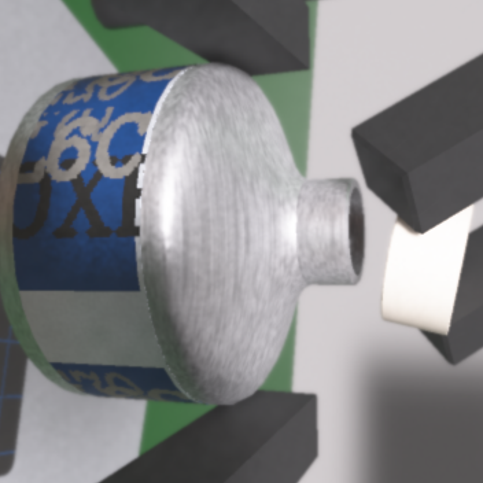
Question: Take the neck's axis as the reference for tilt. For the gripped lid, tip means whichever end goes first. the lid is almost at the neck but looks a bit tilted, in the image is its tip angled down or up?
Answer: its tip is angled up.

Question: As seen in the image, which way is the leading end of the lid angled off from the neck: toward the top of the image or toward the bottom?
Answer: top

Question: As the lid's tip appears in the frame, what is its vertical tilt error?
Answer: Tip tilted up

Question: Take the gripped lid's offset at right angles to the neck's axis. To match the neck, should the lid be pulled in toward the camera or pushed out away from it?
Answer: Pushed out

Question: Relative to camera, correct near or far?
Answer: Far

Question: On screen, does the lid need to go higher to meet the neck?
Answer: Yes

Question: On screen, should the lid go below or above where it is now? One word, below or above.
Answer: above
